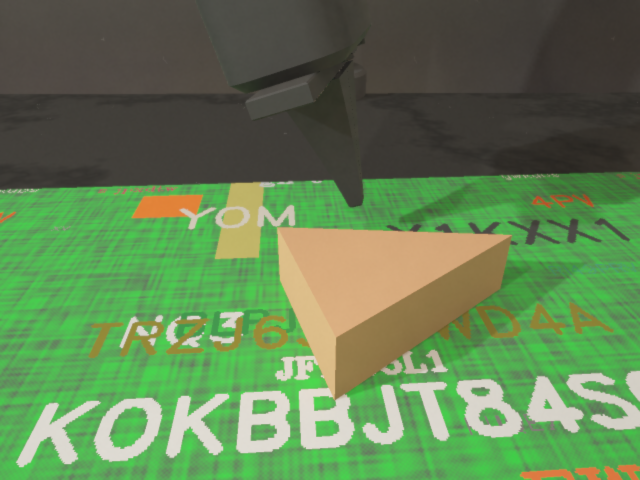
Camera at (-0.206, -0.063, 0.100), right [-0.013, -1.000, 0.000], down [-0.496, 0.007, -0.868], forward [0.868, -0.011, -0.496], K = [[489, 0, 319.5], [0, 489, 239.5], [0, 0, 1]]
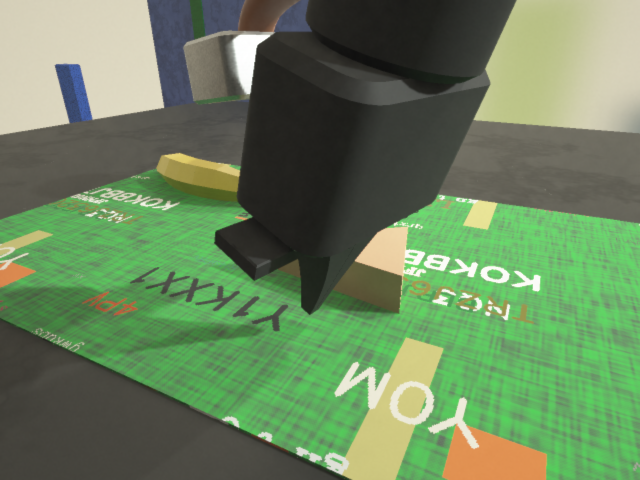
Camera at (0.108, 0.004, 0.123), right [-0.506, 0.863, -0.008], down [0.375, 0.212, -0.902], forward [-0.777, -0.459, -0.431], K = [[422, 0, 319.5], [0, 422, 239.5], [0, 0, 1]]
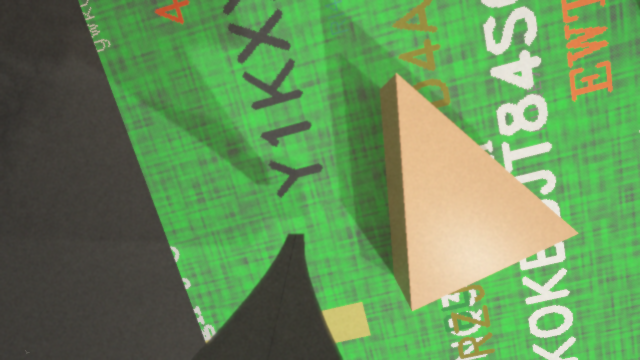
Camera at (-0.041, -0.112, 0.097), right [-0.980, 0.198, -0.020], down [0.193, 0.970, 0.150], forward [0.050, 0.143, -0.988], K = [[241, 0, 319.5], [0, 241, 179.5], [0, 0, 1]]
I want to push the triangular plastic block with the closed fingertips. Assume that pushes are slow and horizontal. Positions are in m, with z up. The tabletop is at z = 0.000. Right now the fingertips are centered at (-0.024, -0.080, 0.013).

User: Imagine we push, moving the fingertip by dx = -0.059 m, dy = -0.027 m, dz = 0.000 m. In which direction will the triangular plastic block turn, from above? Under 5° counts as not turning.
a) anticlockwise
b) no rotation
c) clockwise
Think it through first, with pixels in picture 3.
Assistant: The push goes from (296, 238) to (449, 132).
In picture 3, it goes mostly right.
The center of mass is at (446, 203).
The push's line passes above the center of mass.
Pushing right, above the center of mass, turns it clockwise.
Answer: c
